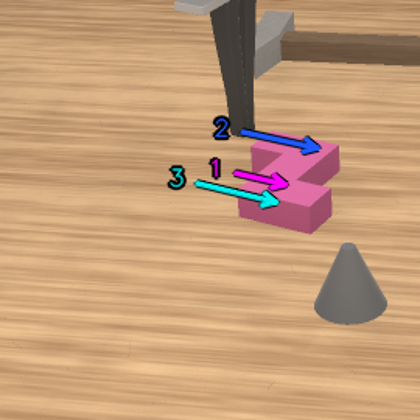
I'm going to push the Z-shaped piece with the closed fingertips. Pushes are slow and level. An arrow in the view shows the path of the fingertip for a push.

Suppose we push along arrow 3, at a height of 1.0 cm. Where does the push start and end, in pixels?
From [197, 183] to [275, 202]

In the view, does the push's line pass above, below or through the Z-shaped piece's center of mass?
Below it

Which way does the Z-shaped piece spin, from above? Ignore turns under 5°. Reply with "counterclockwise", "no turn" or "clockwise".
counterclockwise
